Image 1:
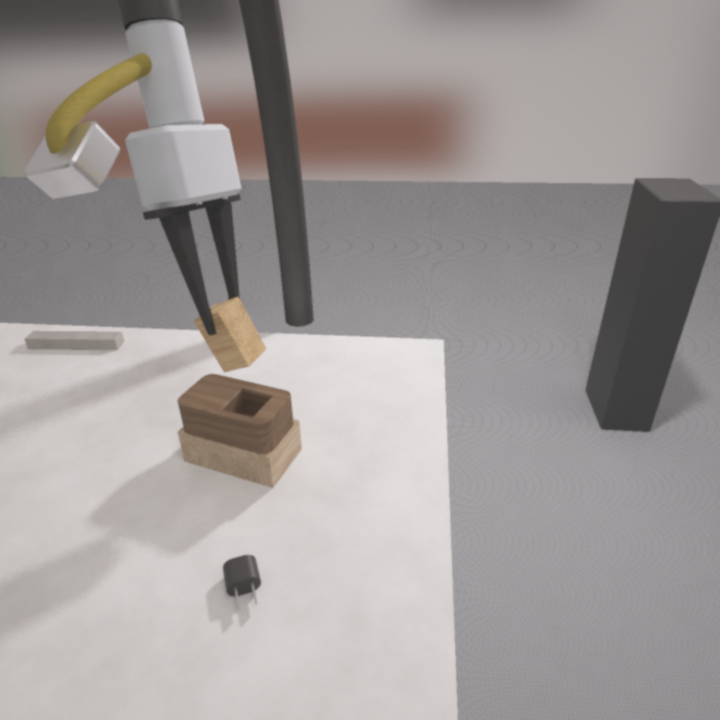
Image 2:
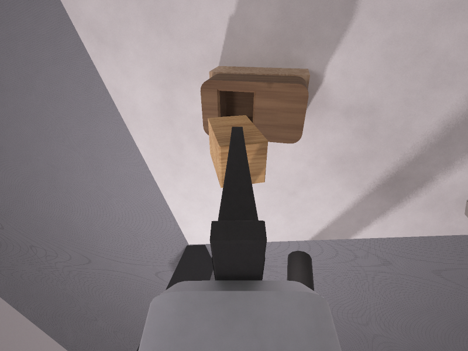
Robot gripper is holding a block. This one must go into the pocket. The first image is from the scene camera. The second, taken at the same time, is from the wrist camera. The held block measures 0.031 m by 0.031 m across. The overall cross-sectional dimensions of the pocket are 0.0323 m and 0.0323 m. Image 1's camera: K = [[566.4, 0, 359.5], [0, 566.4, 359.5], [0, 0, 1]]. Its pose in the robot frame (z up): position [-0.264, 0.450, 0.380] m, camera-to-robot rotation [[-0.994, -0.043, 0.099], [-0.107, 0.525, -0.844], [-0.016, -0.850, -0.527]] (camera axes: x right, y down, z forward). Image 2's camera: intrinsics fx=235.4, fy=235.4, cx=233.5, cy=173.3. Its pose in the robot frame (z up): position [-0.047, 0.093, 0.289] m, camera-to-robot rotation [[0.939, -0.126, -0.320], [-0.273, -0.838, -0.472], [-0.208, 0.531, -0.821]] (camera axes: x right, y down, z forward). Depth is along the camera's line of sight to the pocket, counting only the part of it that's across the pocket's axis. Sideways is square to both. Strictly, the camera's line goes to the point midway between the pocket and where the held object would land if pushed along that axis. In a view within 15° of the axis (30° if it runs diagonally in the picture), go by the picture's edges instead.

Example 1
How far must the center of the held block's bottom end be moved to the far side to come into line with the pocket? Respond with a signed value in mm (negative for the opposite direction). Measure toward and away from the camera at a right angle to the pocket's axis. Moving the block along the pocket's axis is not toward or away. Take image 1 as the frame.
-7.4

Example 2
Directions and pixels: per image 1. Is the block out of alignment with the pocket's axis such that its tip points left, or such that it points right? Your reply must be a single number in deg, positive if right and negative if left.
20

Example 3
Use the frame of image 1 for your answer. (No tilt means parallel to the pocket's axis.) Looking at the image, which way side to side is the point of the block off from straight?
Right

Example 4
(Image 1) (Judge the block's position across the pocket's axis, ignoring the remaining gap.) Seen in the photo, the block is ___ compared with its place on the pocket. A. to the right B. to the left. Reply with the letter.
A

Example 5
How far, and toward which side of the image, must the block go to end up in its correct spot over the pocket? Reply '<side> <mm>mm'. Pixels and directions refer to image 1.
left 4.6mm

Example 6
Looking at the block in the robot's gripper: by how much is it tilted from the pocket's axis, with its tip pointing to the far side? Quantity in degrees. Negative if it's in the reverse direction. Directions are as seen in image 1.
-14
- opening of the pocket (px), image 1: [246, 402]
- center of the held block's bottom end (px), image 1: [245, 361]
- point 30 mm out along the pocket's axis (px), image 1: [242, 375]
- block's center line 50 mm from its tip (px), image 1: [218, 313]
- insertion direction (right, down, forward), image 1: [0.02, 0.85, 0.53]
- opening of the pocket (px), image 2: [236, 109]
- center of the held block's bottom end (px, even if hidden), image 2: [227, 134]
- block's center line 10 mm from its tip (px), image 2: [229, 139]
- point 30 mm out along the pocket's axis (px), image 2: [228, 120]
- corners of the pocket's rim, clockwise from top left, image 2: [219, 91], [253, 93], [252, 126], [220, 124]
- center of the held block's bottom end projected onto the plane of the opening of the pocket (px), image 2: [236, 118]
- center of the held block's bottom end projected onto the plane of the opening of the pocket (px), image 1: [251, 396]
